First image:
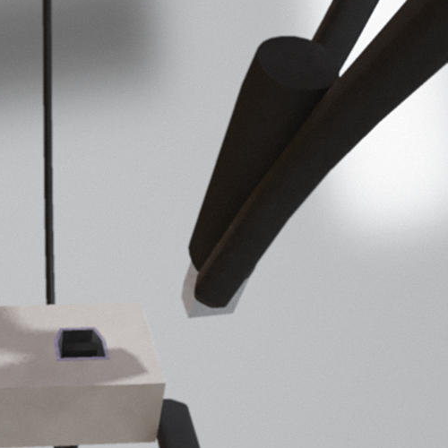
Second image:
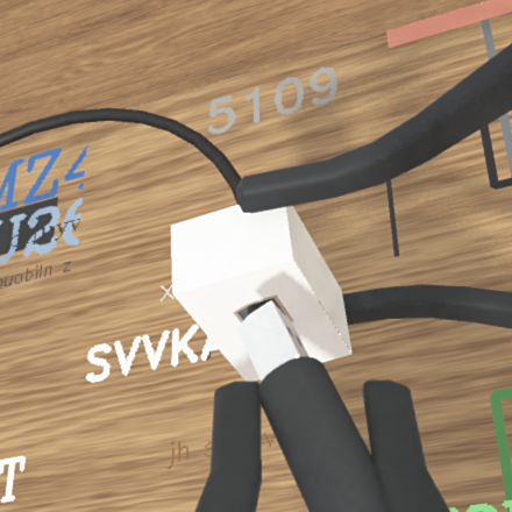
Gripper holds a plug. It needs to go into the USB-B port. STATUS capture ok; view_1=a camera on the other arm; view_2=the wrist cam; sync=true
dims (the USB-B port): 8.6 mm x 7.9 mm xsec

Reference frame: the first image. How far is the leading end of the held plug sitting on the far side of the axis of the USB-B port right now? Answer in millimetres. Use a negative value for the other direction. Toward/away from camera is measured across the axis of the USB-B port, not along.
-0.7
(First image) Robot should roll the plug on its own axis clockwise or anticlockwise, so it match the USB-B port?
clockwise
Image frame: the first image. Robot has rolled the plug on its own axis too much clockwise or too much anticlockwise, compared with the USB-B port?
anticlockwise
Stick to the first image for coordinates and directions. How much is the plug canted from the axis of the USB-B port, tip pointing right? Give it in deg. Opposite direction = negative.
-4
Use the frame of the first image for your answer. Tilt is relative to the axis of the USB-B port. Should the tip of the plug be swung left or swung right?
It should be swung right.
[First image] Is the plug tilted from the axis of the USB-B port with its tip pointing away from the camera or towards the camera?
Away
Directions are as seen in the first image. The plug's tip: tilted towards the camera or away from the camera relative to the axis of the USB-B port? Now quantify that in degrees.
Away, 17 deg
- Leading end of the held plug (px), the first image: (204, 299)
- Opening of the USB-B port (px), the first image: (80, 343)
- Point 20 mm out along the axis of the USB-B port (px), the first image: (86, 259)
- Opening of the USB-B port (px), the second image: (262, 314)
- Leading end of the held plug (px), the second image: (262, 322)
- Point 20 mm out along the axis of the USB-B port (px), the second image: (271, 410)
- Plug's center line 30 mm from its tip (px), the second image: (338, 478)
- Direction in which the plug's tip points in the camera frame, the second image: [-0.37, -0.62, 0.70]
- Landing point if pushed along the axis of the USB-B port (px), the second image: (255, 247)
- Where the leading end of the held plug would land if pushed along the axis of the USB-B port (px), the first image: (191, 363)
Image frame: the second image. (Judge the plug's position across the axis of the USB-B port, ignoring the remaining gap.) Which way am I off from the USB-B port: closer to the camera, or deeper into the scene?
Closer to the camera.
